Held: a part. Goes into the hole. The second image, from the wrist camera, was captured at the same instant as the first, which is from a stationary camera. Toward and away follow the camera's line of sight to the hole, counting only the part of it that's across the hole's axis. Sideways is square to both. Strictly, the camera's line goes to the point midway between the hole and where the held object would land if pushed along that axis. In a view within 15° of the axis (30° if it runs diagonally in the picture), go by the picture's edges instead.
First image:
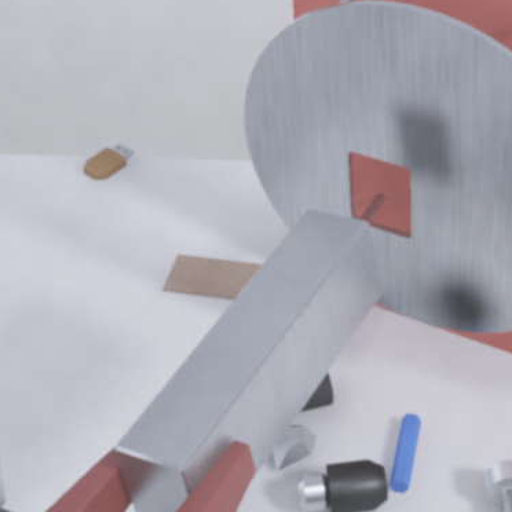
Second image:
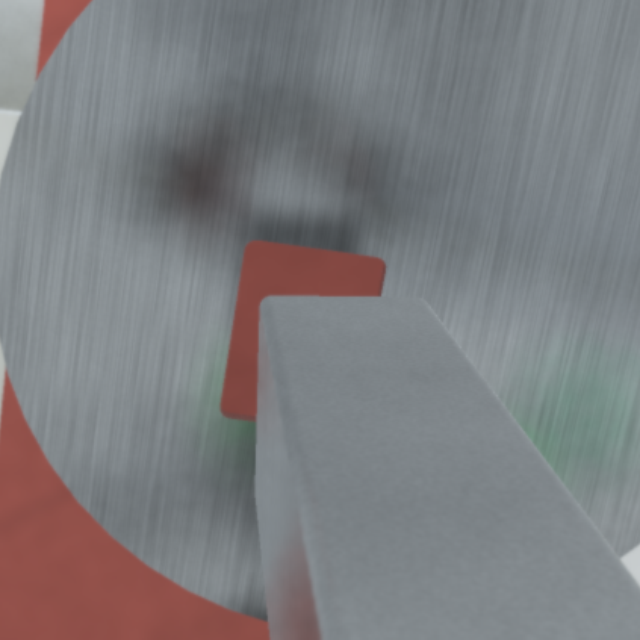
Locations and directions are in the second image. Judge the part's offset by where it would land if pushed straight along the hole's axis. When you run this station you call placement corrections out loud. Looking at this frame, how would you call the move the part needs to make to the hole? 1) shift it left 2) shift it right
1
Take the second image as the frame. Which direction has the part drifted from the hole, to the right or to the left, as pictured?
It has drifted to the right.
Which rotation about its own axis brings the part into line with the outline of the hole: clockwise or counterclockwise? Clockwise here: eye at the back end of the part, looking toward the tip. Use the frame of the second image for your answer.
Clockwise
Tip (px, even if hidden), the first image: [345, 251]
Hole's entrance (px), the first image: [380, 195]
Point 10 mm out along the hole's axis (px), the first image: [370, 208]
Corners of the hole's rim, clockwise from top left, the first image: [347, 150], [410, 168], [411, 239], [351, 220]
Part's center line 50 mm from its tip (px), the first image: [288, 326]
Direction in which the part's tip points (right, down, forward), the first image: [0.47, -0.51, 0.72]
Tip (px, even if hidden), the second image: [339, 401]
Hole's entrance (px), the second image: [301, 339]
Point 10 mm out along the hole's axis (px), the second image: [305, 352]
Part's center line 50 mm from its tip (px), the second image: [380, 523]
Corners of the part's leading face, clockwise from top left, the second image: [264, 299], [422, 301], [410, 498], [259, 497]
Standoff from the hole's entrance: 41.1 mm
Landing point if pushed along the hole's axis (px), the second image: [317, 337]
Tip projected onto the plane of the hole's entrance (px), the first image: [386, 196]
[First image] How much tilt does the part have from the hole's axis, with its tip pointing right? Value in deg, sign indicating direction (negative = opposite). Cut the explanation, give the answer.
0.0
